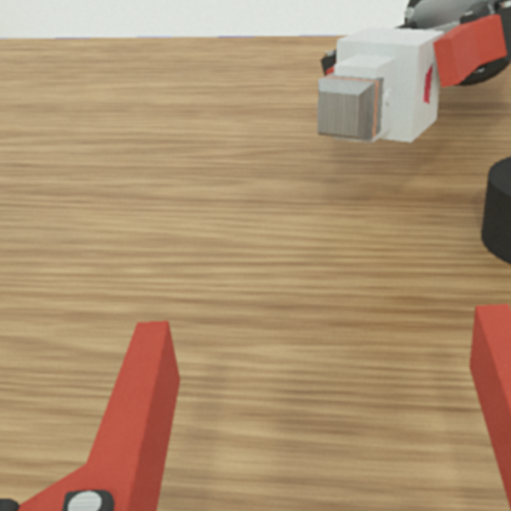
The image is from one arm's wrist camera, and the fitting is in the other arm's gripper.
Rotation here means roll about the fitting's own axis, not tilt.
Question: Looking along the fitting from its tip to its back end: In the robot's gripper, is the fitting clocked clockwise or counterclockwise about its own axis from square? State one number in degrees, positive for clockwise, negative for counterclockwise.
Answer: 17.4
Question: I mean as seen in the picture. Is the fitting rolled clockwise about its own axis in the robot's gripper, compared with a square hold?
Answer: yes
